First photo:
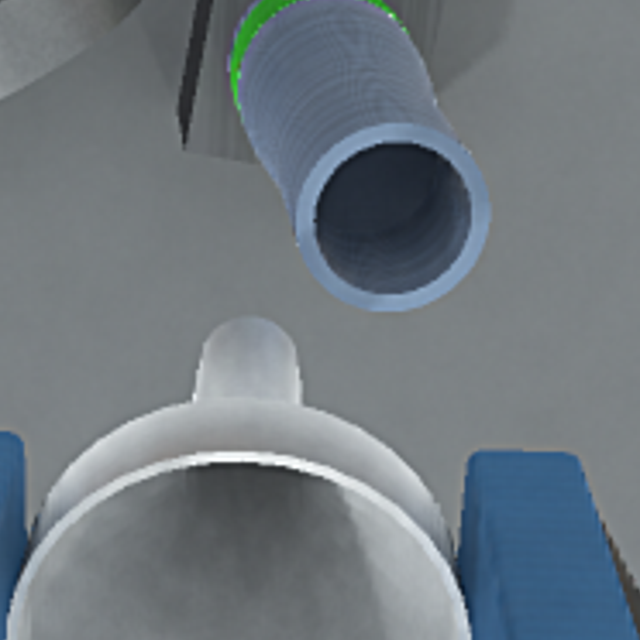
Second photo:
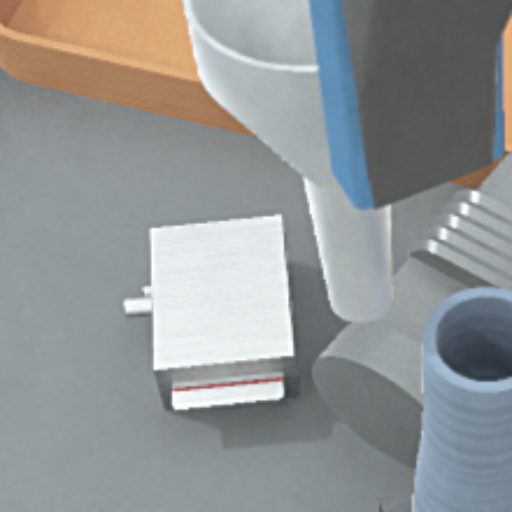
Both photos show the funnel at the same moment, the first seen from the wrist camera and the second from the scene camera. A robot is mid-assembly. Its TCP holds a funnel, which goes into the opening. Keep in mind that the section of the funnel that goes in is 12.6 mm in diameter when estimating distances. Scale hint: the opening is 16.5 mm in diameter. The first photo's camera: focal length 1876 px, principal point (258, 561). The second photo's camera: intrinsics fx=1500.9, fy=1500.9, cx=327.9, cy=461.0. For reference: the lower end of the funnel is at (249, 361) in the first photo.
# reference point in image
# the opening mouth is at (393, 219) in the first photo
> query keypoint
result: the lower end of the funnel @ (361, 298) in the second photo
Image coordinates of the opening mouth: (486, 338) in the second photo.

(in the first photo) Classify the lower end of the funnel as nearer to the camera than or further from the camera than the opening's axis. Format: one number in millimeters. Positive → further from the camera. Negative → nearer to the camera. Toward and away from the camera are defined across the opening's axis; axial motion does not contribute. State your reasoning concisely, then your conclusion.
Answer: The first photo: tip at (249, 361), opening at (393, 219)
The second photo: tip at (361, 298), opening at (486, 338)
Let g be the gap along the axis, d the offset away from the first photo's camera, and s the offset to the right in the first photo
s ≈ -18.9 mm
In the first photo it looks 6.5 mm out along the axis: 0.34 g + 0.93 d + 0.13 s = 6.5
In the second photo it looks 5.4 mm out along the axis: 0.58 g - 0.63 d - 0.52 s = 5.4
Solving: g = 2.0 mm, d = 8.9 mm
=> +8.9

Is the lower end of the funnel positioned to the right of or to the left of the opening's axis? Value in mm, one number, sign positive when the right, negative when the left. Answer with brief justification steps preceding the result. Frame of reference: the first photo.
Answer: Tip at (249, 361), opening at (393, 219)
Gap along the axis ≈ 2.0 mm
Pushed straight in, it lands at (247, 354)
Its miss has a component of 180.6 px to the left
Scale that way ≈ 9.55 px/mm
Offset = 180.6 / 9.55 = 18.9 mm
=> -18.9

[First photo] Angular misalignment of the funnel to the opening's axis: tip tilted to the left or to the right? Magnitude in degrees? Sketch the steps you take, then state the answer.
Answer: Tip at (249, 361)
50 mm back along its center line: (240, 590)
If it were straight, that would be at (298, 587)
The difference has a component of 55.3 px to the left
At about 12.14 px/mm, that's 55.3 / 12.14 = 4.6 mm
Its rear end leans asin(4.6 / 50) = 5° that way, so its tip points to the right
=> Right, 5°
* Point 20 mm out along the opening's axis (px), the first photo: (424, 284)
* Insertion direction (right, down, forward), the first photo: [-0.08, -0.47, 0.88]
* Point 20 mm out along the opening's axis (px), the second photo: (491, 259)
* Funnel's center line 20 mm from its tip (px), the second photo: (350, 209)
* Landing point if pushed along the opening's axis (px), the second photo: (362, 306)

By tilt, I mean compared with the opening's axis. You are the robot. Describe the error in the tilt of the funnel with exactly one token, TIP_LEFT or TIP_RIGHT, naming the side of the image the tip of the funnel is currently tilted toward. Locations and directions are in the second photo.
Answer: TIP_RIGHT

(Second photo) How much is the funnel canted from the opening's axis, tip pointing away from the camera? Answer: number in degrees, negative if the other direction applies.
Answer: -5

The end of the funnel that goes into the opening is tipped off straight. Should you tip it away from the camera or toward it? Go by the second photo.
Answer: away
